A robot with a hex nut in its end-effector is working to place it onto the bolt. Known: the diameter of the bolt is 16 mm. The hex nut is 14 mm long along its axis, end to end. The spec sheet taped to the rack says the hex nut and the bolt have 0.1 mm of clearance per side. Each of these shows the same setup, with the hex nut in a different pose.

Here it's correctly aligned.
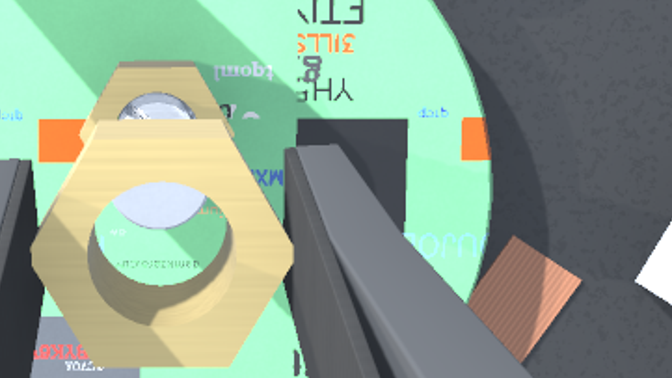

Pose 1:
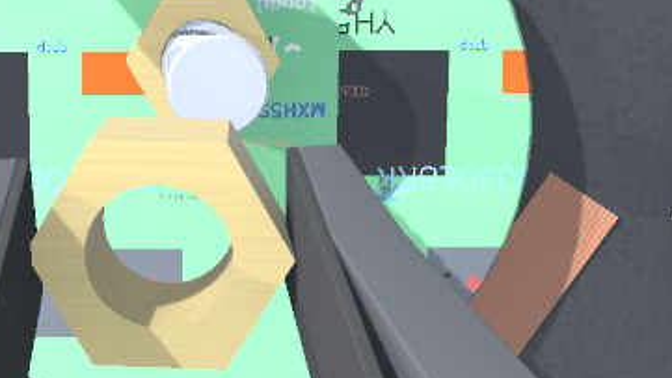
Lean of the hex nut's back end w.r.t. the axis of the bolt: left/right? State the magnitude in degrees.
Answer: 6° left

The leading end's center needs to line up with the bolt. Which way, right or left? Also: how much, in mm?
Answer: 8 mm right

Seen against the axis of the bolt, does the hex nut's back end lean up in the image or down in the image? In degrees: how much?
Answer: 2° down

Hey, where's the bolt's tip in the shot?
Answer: (218, 86)

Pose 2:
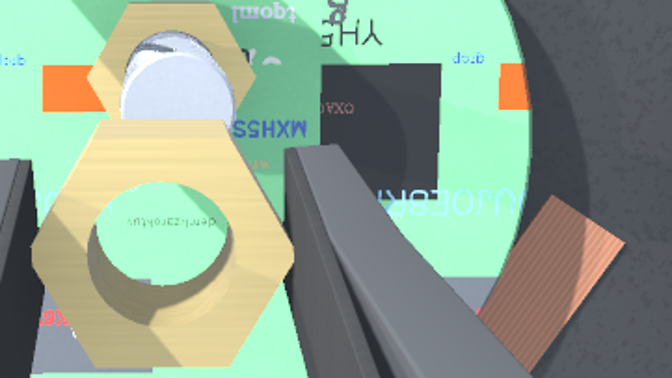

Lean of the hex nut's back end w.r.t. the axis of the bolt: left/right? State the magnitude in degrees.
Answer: 1° left

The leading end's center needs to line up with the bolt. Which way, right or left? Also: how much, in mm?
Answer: 2 mm right

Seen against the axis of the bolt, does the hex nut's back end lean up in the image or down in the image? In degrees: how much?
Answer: 0°

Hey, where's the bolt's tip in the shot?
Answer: (178, 110)

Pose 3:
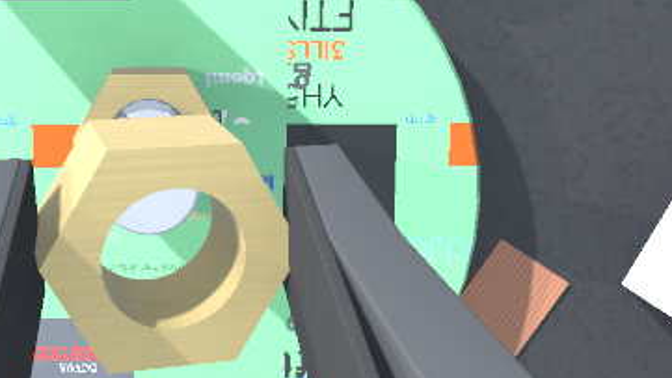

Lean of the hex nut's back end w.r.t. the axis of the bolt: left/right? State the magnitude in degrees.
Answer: 12° right

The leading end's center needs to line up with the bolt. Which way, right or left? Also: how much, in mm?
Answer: 0 mm

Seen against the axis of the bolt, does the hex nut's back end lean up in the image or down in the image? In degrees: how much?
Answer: 5° down

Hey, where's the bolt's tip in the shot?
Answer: (148, 186)

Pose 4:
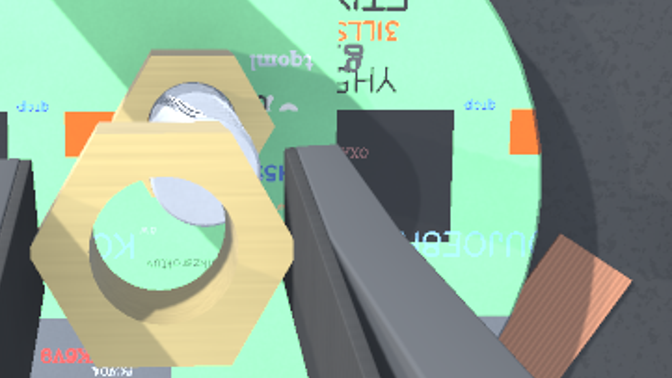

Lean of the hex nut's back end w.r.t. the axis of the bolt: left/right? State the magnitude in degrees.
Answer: 1° right

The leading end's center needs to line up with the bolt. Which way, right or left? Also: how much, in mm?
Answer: 6 mm right

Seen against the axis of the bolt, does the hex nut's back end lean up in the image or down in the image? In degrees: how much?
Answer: 4° up

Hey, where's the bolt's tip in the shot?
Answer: (205, 173)
